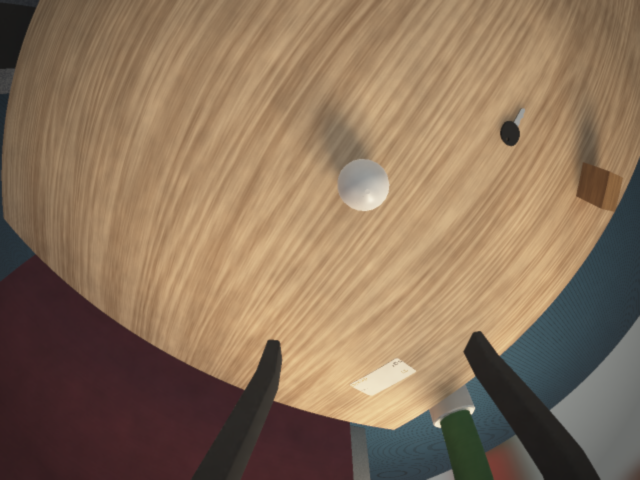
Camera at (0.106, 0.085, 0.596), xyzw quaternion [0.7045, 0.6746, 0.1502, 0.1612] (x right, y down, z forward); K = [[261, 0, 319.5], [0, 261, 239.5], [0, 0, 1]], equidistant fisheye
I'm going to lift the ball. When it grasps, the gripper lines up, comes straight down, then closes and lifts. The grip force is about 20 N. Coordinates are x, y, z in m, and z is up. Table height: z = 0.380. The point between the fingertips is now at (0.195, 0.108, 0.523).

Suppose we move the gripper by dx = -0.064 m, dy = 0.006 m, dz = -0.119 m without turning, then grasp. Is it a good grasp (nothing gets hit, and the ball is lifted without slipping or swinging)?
No.

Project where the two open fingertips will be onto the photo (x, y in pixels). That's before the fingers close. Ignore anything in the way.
(302, 155) and (416, 160)

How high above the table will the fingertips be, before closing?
0.024 m

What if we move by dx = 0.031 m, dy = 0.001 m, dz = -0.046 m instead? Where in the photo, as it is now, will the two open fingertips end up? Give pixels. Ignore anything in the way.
(297, 327) and (427, 324)

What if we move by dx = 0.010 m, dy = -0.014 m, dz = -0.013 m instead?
(259, 344) and (429, 342)
